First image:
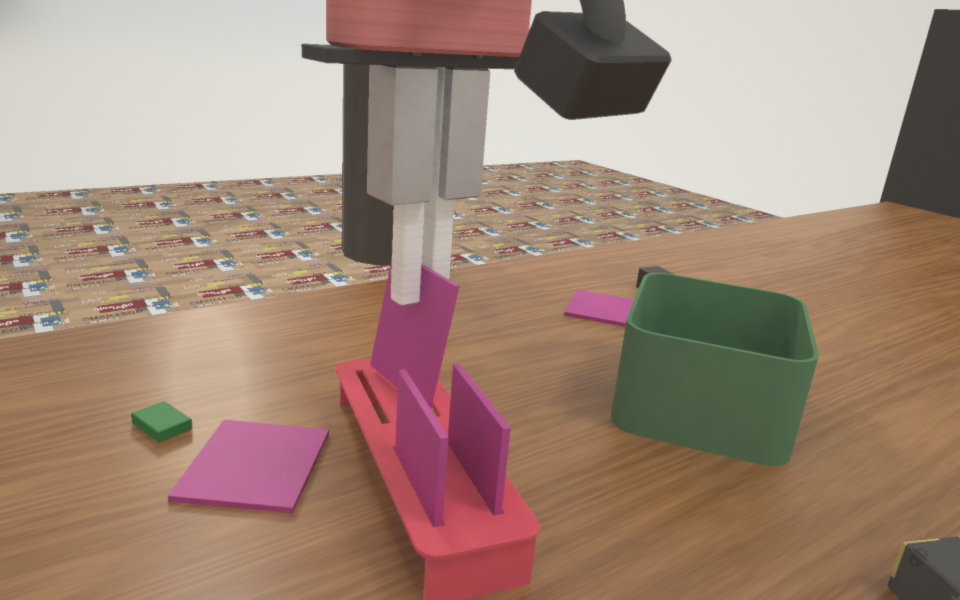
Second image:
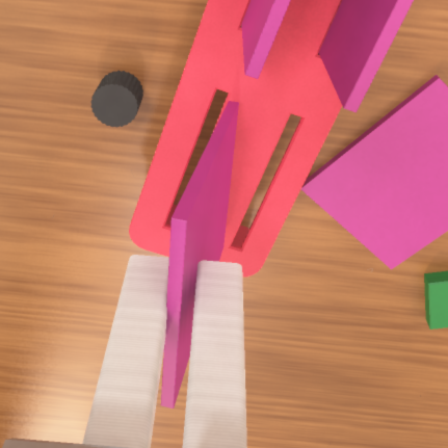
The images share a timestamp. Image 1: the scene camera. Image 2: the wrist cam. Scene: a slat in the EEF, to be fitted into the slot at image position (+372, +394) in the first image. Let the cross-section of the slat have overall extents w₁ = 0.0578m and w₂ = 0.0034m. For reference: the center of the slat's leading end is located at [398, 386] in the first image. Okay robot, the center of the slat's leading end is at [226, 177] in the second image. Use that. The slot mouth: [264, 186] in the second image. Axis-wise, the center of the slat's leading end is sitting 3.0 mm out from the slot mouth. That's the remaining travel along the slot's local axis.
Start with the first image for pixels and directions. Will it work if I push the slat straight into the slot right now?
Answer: Not yet. Swing the slat's back end 9° to the left and 5° toward the viewer, pivoting on its leading end. Roll it 15° clockwise, as seen from its back end. Move the slat 14.1 mm to the left and 3.5 mm toward the viewer. Then guide it straight in.
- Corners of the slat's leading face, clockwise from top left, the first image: [369, 364], [375, 364], [430, 411], [425, 411]
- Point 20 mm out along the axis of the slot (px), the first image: [372, 360]
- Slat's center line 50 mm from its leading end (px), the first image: [417, 299]
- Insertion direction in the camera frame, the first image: [-0.08, 0.93, 0.36]
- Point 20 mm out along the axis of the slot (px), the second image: [267, 220]
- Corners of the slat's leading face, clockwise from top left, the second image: [228, 100], [239, 102], [223, 246], [214, 244]
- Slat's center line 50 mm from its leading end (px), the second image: [191, 272]
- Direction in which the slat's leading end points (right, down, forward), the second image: [0.21, -0.38, 0.90]
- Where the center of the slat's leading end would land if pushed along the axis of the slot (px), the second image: [226, 173]
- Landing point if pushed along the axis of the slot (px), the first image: [398, 391]
